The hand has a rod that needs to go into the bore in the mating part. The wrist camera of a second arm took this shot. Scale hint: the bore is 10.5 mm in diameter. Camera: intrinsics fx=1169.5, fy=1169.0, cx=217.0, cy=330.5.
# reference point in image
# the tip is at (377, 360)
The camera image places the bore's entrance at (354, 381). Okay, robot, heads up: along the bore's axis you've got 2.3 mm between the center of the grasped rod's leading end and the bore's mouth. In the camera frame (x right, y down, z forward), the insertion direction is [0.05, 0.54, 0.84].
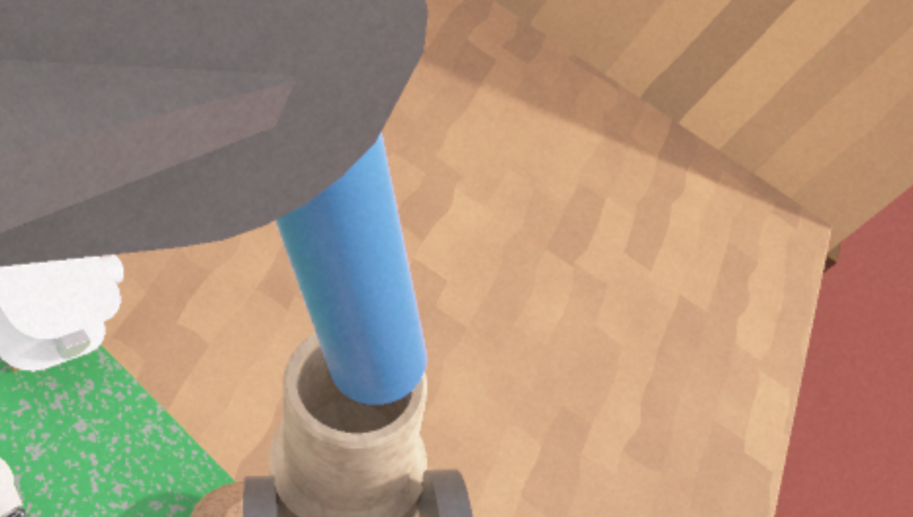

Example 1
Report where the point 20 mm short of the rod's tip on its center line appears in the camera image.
(342, 236)
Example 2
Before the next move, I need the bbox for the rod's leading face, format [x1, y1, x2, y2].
[329, 318, 426, 404]
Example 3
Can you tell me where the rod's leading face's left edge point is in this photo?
(329, 359)
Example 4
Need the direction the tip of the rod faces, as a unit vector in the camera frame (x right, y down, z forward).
[0.25, 0.48, 0.84]
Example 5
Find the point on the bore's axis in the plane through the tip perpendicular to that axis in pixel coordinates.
(356, 368)
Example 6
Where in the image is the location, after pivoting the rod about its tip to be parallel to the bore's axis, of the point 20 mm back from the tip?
(394, 221)
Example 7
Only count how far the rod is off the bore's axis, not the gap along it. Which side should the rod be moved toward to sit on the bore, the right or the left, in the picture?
left
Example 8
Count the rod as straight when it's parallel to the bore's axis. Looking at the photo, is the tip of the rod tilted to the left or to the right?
To the right.
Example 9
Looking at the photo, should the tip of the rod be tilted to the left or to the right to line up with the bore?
To the left.
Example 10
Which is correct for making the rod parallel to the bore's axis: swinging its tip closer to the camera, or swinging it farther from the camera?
closer
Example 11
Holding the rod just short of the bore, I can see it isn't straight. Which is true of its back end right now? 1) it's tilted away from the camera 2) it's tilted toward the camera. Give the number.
2
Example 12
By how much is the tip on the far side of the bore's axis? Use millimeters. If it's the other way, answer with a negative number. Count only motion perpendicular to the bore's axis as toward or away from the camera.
1.0
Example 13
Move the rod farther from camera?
No
